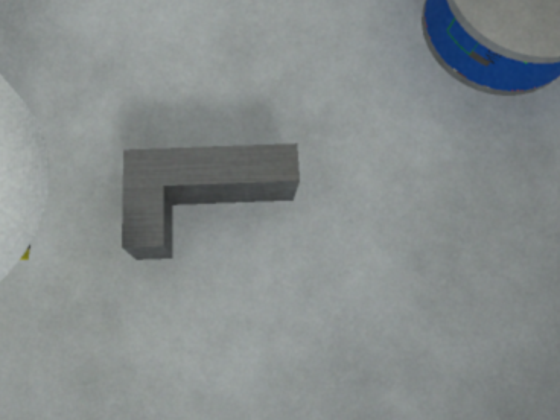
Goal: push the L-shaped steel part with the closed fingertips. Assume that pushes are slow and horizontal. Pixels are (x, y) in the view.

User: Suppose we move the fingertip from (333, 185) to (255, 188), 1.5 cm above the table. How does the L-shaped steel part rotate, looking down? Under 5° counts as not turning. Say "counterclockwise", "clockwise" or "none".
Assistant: none
